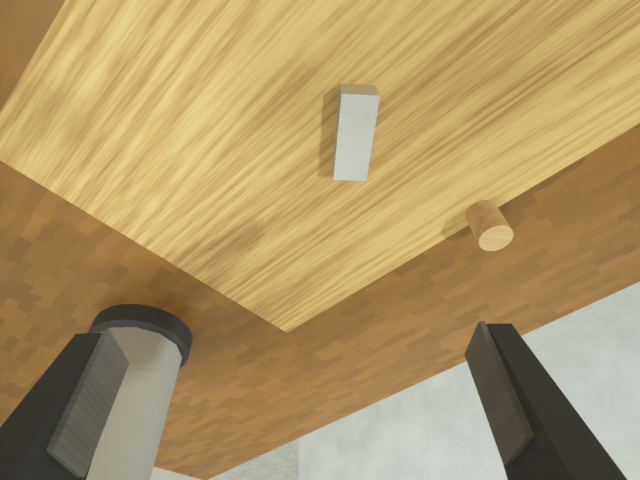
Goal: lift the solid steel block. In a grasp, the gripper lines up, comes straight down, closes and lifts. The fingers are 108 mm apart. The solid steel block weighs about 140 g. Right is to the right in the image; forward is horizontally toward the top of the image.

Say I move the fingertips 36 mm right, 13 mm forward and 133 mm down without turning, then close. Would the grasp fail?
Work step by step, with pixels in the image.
Open fingertips: (268, 121) and (464, 118)
Their height above the table: 20 mm
Way in: clear.
Between the pads: nothing. They close 4 mm short of it.
Answer: Yes.
